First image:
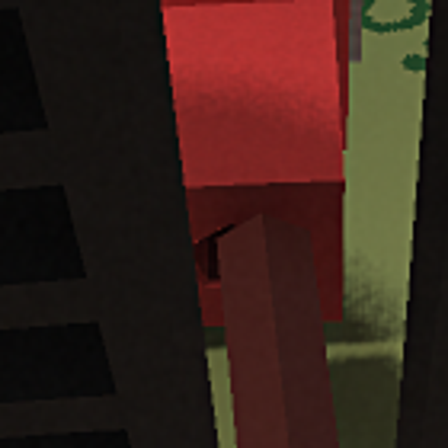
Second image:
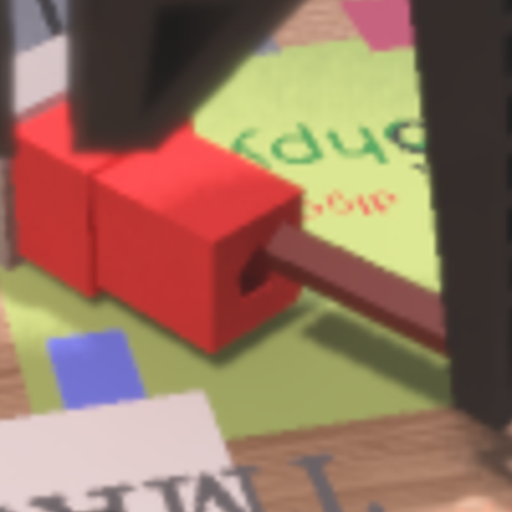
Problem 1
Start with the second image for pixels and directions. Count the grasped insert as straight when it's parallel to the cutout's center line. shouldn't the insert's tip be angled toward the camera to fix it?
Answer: no
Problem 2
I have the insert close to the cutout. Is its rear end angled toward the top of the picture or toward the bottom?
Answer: Top
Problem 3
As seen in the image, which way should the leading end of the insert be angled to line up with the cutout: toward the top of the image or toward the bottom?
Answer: top
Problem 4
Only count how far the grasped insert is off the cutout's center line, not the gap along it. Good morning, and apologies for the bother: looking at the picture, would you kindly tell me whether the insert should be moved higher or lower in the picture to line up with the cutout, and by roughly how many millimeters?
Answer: Lower, by 6.2 mm
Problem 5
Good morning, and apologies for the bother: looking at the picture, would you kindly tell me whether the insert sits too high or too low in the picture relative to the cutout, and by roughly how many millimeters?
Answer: Too high, by 6.2 mm
